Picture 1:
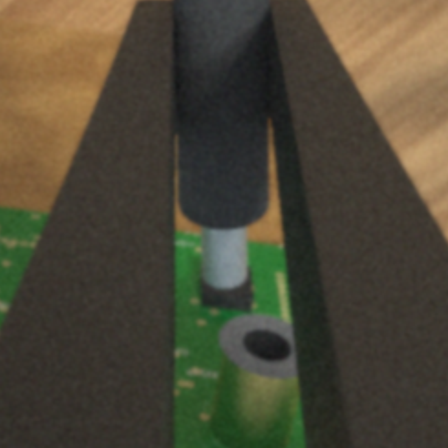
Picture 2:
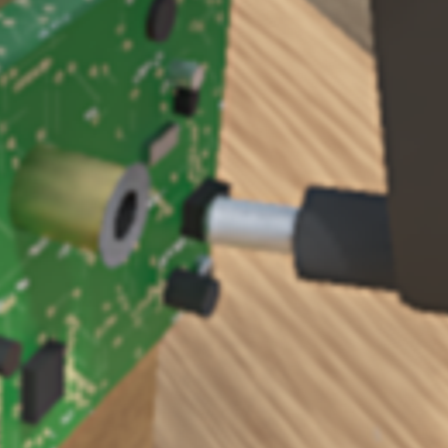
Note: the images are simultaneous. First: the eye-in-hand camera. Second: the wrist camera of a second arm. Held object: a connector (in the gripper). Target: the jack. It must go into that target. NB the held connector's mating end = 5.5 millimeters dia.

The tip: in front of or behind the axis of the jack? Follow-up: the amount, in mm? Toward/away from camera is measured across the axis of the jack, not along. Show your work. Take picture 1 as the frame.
Picture 1: tip at (224, 278), jack at (267, 345)
Picture 2: tip at (209, 220), jack at (125, 215)
Let g be the gap along the axis, d the offset away from picture 1's camera, and s the offset to the right in picture 1
s ≈ -6.7 mm
In picture 1 it looks 6.1 mm out along the axis: 0.82 g + 0.57 d + 0.01 s = 6.1
In picture 2 it looks -2.2 mm across the axis (down is positive): 0.92 d + 0.38 s = -2.2
Solving: g = 7.3 mm, d = 0.4 mm
Answer: Behind, 0.4 mm

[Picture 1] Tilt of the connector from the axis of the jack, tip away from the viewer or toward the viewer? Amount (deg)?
Away, 6°

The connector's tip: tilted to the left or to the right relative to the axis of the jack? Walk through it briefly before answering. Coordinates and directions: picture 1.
Tip at (224, 278)
30 mm back along its center line: (222, 60)
If it were straight, that would be at (268, 54)
The difference has a component of 43.3 px to the left
At about 8.7 px/mm, that's 43.3 / 8.7 = 5.0 mm
Its back end leans asin(5.0 / 30) = 10° that way, so its tip points to the right
Answer: Right
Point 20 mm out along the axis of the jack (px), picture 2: (289, 265)
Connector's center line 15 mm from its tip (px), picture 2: (339, 236)
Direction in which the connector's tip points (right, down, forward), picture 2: [-0.97, -0.13, 0.22]
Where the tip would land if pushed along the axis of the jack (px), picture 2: (151, 203)
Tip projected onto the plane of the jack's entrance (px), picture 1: (214, 330)

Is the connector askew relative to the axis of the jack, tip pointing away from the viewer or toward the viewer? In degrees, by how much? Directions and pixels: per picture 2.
Toward, 7°

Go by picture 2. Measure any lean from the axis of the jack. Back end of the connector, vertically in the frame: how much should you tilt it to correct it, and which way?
9°, down

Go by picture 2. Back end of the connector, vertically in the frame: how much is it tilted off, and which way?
9°, up
